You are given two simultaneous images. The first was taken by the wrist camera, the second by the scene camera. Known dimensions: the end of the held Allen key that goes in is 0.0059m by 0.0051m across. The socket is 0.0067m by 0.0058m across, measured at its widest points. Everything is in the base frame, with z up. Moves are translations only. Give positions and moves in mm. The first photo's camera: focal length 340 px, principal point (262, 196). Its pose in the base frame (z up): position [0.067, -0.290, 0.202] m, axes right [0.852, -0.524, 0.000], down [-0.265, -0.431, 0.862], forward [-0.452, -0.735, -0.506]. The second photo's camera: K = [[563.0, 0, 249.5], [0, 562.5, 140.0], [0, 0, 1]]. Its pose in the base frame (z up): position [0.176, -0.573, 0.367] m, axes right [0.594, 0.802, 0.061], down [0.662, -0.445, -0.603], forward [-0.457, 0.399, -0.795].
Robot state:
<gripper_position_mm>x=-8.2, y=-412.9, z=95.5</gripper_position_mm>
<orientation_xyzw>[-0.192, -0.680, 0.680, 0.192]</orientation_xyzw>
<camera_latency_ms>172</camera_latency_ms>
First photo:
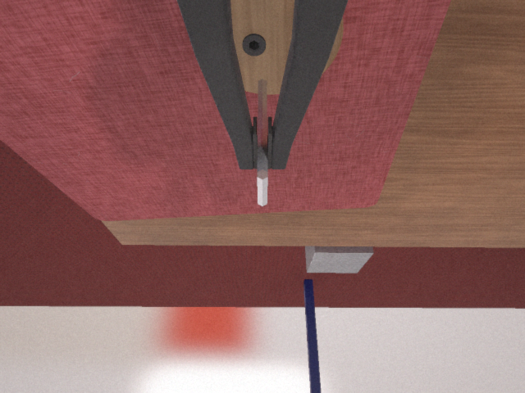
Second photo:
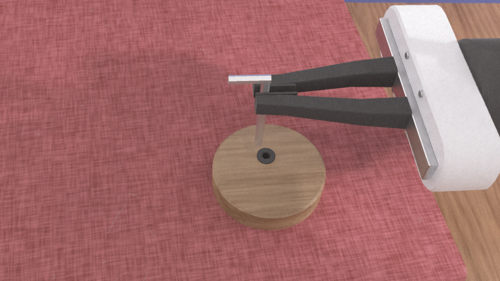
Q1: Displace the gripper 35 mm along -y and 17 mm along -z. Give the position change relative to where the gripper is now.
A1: x=0.0, y=-35.0, z=-17.0

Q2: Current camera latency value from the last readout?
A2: 172 ms

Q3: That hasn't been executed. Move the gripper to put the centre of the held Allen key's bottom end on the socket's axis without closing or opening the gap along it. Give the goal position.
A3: x=-8.2, y=-403.4, z=95.5
